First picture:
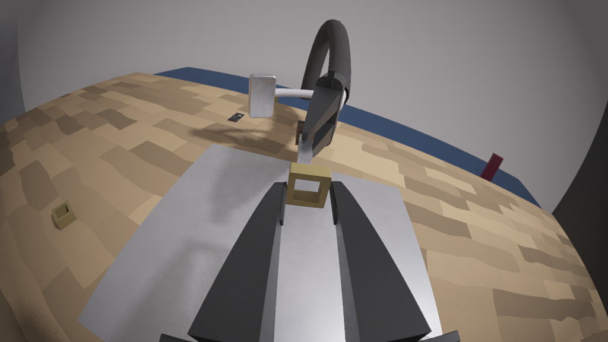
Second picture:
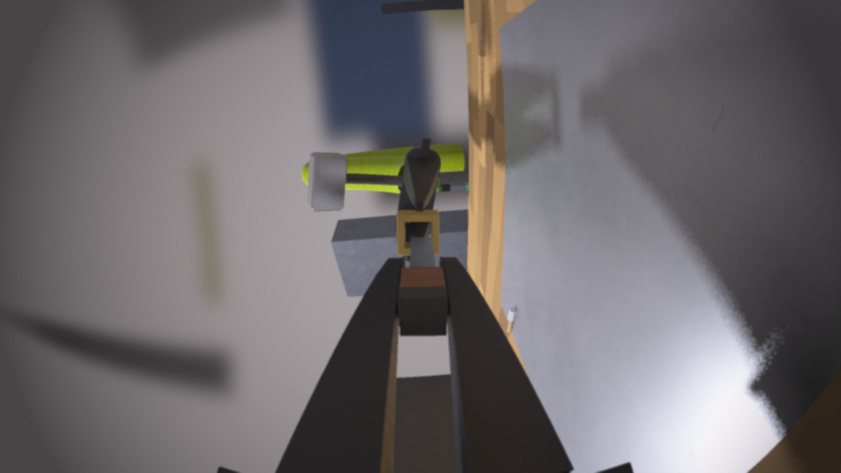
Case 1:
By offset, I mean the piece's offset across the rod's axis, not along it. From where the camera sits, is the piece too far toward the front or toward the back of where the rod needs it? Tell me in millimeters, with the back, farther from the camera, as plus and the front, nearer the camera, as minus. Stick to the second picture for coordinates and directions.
+2.0 mm
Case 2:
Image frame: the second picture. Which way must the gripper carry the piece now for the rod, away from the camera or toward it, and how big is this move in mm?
Toward the camera, 2.0 mm.
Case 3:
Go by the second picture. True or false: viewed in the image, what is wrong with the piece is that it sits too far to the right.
False
